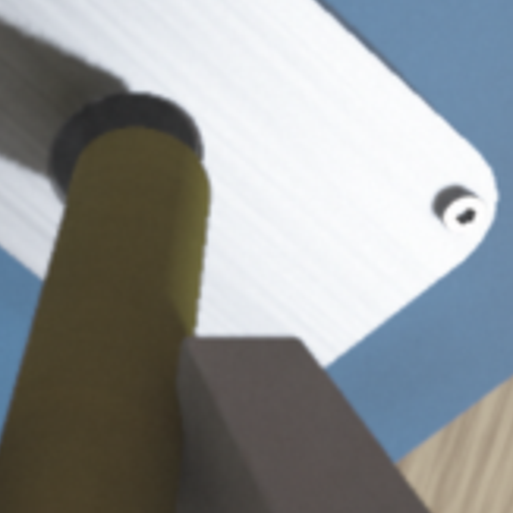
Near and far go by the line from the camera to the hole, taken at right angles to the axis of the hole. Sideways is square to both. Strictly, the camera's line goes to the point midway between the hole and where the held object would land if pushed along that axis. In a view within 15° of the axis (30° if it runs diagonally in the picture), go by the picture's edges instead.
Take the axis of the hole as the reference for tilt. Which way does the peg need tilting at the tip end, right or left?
Left

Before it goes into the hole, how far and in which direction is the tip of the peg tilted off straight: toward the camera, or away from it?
12° away from the camera

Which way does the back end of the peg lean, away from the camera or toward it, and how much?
Toward the camera, 12 degrees.
